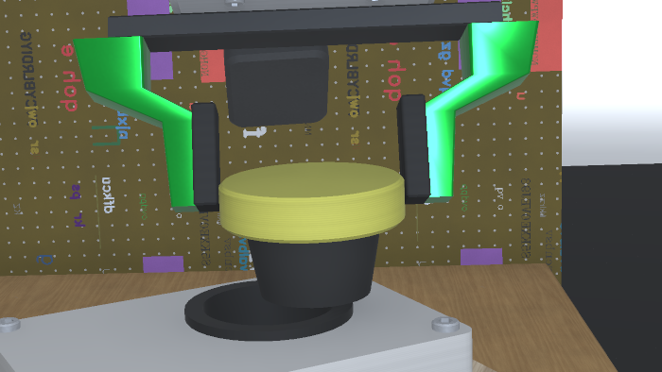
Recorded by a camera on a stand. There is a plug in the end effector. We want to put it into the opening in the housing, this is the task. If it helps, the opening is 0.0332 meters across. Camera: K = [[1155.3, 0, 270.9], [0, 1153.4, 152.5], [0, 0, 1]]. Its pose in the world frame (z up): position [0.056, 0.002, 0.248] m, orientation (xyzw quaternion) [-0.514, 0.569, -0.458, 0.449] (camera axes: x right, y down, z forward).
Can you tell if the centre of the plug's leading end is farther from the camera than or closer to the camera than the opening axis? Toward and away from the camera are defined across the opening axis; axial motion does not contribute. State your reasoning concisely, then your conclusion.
Lower end at [315, 291], opening at [268, 303]
Gap along the axis ≈ 1.9 mm
Pushed straight in, it lands at [315, 298]
Its miss has a component of 3.9 px farther from the camera
Scale that way ≈ 1.21 px/mm
Offset = 3.9 / 1.21 = 3.2 mm
Answer: Farther

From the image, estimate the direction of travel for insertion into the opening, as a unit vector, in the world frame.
[0.00, 0.00, -1.00]

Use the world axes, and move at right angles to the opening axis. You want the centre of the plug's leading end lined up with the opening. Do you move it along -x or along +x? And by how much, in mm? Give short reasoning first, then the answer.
Move right ≈ -11.9 mm, along [-0.07, -1.00, 0.00]
Move farther from the camera ≈ -3.2 mm, along [1.00, -0.07, 0.00]
x: -11.9 × -0.07 + -3.2 × 1.0 = -2.4 mm
Answer: -x, 2.4 mm

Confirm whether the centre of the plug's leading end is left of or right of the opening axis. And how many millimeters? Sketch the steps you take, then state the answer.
Lower end at [315, 291], opening at [268, 303]
Gap along the axis ≈ 1.9 mm
Pushed straight in, it lands at [315, 298]
Its miss has a component of 47.4 px right
Scale that way ≈ 3.99 px/mm
Offset = 47.4 / 3.99 = 11.9 mm
Answer: Right, 11.9 mm

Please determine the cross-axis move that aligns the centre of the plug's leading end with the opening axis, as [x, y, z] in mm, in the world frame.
[-2.3, 12.1, 0.0]
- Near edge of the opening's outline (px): [268, 325]
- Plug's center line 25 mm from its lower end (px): [311, 194]
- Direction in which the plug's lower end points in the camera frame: [0.05, 0.98, 0.17]
